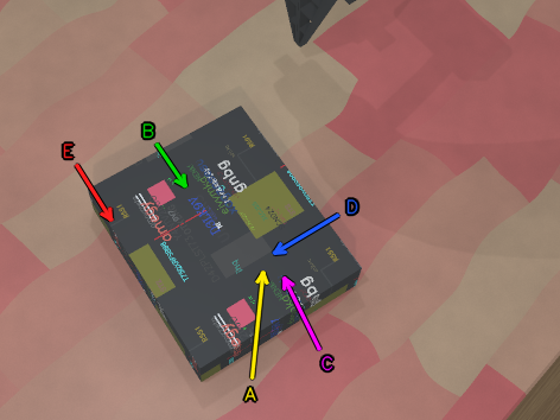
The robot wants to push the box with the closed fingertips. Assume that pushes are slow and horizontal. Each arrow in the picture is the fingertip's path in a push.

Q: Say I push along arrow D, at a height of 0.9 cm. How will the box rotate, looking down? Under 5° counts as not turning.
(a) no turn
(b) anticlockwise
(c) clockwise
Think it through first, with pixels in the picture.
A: The push goes from (337, 215) to (274, 253).
In the picture, it goes mostly left.
The center of mass is at (222, 237).
The push's line passes below the center of mass.
Pushing left, below the center of mass, turns it clockwise.
Answer: c
